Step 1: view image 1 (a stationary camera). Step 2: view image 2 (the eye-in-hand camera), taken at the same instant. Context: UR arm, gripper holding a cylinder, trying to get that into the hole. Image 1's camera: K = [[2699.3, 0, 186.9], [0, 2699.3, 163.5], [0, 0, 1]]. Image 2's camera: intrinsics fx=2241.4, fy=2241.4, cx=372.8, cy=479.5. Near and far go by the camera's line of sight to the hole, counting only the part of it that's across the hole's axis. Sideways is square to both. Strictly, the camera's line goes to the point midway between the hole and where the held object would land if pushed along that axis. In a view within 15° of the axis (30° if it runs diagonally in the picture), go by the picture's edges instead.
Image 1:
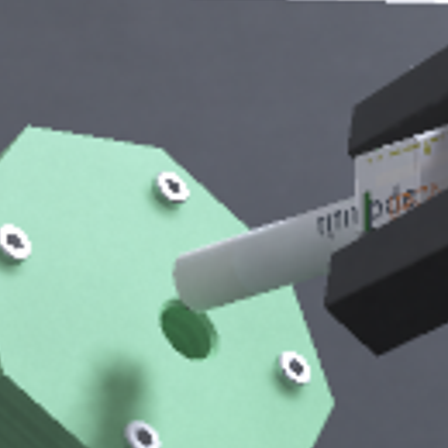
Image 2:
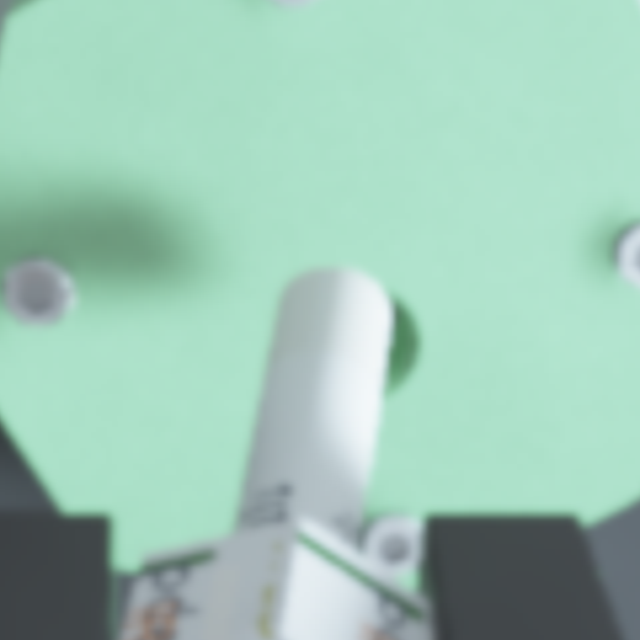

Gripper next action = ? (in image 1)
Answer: Swing the cylinder's back end 19° toward the top of the picture, pivoting on its tip. Shift the cylinder 0.0044 m toward the bottom of the picture and 0.0049 m further from the camera. Then guide it straight in.
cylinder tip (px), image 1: (193, 282)
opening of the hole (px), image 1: (189, 330)
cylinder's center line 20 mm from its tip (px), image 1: (315, 243)
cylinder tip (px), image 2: (332, 312)
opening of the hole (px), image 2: (355, 344)
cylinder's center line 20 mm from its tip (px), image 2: (301, 497)
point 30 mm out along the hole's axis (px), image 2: (392, 512)
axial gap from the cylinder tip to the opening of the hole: 0.0094 m
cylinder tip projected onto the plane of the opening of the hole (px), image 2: (323, 269)
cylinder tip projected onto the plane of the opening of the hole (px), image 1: (150, 320)
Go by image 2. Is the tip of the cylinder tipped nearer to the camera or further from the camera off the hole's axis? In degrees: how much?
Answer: 14° nearer
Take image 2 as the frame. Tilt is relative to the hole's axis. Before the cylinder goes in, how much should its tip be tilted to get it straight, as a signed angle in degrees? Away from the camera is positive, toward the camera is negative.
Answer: +14°
